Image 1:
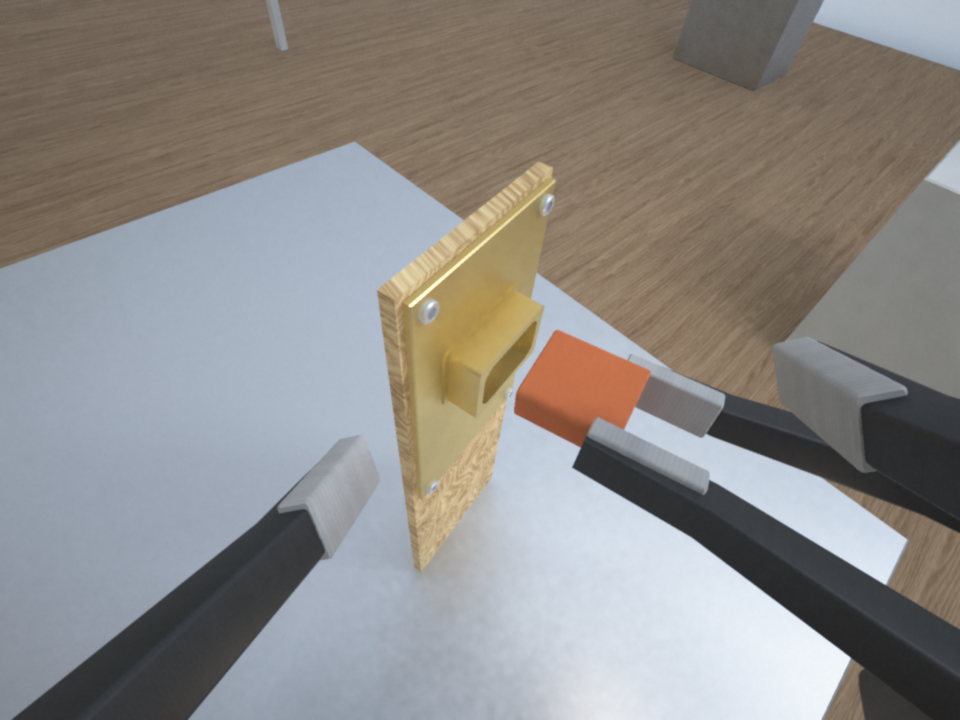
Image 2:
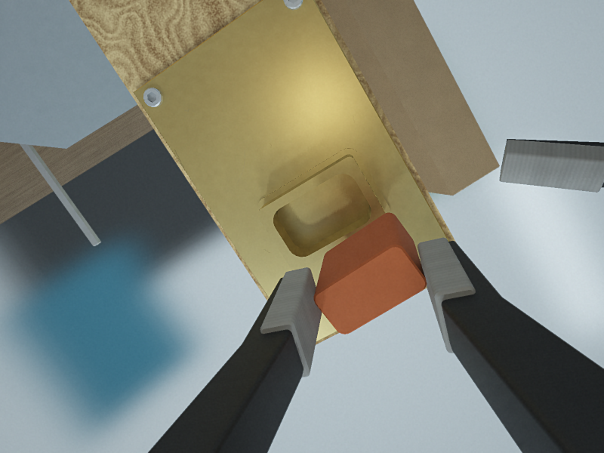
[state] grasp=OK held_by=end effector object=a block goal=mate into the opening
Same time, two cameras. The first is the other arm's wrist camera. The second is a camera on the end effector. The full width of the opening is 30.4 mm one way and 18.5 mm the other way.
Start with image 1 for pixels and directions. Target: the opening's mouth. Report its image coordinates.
(510,362)
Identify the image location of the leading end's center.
(535,370)
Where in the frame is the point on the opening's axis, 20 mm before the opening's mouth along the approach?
(564,393)
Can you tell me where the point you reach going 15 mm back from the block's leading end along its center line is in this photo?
(583,393)
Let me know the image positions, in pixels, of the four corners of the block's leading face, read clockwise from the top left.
(556,327), (551,352), (513,414), (515,391)
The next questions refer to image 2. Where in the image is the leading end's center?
(368,250)
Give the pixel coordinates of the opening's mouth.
(321,216)
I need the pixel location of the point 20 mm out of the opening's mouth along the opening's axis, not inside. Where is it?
(318,231)
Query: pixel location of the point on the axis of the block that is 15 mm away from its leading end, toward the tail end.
(368,270)
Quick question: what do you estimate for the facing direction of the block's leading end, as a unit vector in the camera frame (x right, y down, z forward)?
[0.14, -0.30, 0.94]
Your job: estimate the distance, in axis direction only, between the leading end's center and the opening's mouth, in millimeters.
11.9
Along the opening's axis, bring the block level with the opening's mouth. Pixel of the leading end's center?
(365,239)
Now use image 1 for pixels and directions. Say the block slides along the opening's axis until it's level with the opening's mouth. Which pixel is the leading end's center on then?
(500,350)
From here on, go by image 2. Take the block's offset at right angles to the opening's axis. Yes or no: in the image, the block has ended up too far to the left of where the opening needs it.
No
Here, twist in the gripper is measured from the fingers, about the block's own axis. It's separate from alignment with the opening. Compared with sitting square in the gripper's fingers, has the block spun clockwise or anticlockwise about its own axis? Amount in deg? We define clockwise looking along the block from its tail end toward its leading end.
21° anticlockwise
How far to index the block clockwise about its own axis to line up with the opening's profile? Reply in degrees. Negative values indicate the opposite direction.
+6
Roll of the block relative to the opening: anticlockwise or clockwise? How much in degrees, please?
6° anticlockwise
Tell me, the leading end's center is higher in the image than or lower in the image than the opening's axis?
Lower
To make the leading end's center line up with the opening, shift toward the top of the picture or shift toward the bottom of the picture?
Up
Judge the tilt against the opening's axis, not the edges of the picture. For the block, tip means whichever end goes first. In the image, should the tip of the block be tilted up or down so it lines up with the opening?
down
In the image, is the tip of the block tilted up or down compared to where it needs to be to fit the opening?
up
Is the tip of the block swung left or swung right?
It's swung right.
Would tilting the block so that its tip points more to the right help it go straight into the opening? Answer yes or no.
no
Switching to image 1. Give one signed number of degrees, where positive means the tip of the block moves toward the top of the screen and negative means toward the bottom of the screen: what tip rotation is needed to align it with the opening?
4
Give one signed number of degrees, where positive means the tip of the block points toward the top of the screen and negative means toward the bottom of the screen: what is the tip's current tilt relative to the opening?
-4
